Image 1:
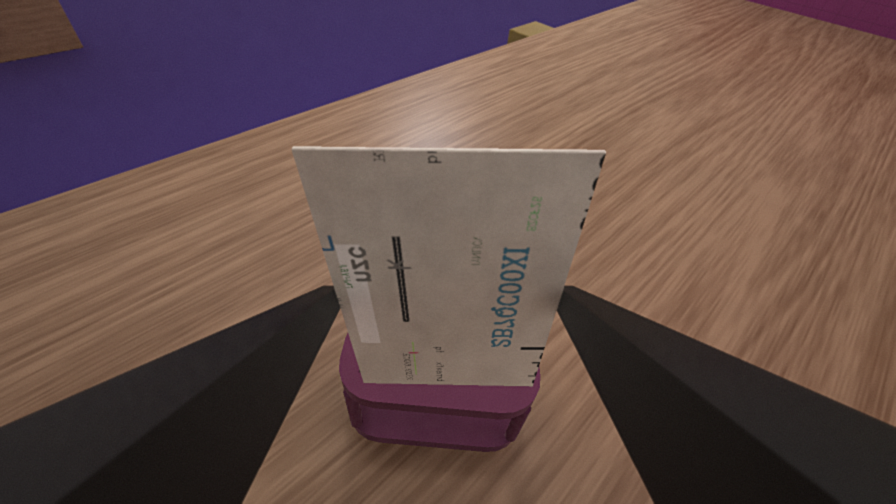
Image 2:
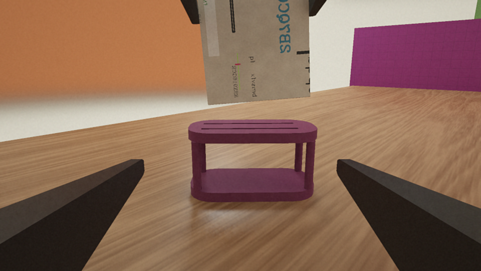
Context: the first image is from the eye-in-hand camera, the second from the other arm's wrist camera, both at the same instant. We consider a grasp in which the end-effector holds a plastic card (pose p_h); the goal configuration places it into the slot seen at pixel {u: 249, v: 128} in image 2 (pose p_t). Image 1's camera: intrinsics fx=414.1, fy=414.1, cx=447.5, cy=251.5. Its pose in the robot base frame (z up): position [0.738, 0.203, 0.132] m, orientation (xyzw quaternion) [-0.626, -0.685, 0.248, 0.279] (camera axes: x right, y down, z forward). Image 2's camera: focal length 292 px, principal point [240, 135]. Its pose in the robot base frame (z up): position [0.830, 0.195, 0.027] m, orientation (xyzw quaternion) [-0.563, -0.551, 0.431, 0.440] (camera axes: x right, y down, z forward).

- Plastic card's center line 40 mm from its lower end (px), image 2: [254, 19]
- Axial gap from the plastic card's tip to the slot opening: 17.3 mm
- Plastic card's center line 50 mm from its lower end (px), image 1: [447, 283]
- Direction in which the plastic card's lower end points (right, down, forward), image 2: [0.07, 0.97, 0.24]

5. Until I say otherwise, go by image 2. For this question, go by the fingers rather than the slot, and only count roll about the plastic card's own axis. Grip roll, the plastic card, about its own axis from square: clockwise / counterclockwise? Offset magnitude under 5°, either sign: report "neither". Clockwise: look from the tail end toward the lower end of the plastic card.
neither

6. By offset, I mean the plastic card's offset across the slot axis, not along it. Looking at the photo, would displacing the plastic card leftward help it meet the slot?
Yes
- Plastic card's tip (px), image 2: [259, 100]
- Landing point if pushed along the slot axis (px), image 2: [258, 133]
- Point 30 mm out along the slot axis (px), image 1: [439, 330]

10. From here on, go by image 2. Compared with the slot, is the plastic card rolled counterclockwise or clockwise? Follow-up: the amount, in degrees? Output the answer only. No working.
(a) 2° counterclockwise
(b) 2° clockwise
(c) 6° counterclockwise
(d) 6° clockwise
a
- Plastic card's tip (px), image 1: [447, 383]
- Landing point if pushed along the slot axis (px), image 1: [444, 406]

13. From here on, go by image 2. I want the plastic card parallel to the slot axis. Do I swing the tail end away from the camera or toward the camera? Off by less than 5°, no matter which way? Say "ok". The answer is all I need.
ok

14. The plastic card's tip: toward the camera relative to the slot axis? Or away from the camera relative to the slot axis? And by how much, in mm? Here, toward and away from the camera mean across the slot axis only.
Toward, 10.9 mm

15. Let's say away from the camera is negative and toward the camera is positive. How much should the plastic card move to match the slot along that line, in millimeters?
-10.9 mm

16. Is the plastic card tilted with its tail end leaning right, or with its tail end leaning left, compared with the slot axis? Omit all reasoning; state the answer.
Left

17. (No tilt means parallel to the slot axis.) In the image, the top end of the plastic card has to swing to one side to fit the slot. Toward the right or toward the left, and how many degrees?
Toward the right, 4°
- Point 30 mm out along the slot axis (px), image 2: [250, 75]
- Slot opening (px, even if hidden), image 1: [435, 375]
